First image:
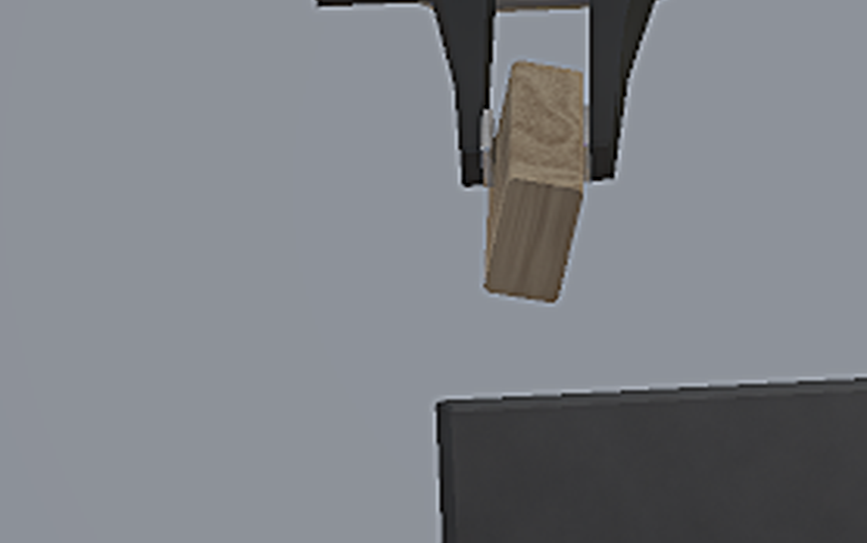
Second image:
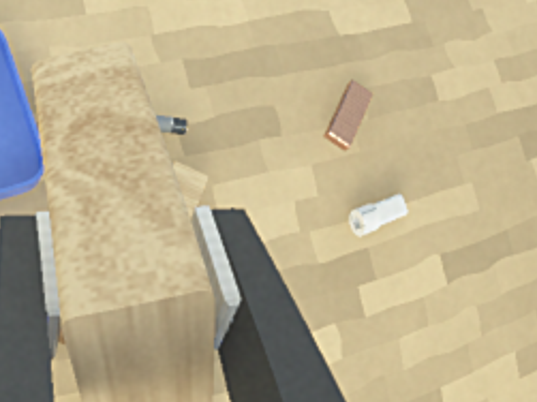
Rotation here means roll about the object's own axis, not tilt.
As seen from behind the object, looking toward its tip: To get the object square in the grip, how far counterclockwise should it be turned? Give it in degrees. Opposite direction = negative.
-15
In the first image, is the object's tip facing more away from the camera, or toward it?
toward
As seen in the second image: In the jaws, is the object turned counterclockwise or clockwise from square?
counterclockwise
